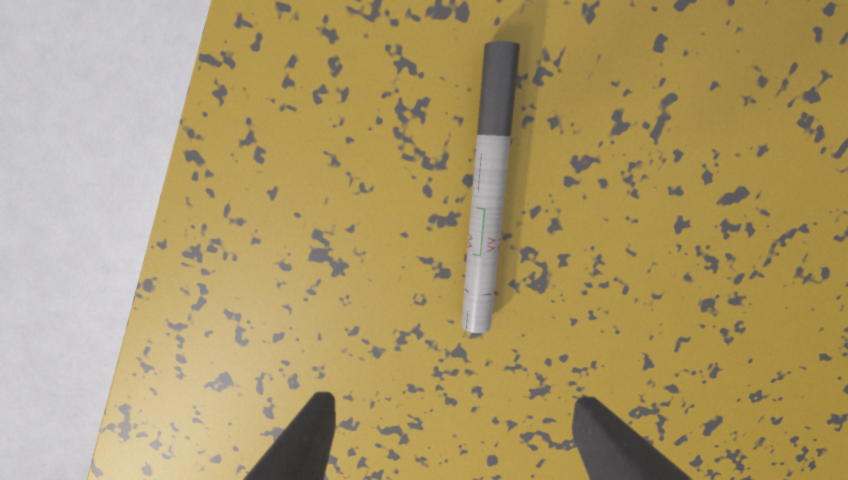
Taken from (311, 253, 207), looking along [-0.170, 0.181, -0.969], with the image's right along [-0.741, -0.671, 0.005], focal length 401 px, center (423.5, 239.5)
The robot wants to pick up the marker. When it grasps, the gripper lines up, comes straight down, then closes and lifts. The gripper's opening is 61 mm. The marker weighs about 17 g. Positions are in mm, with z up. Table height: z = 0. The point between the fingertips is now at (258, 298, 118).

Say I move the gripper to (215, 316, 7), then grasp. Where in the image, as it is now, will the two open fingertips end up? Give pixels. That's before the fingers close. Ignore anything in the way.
(418, 344) and (528, 347)

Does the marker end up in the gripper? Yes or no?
No
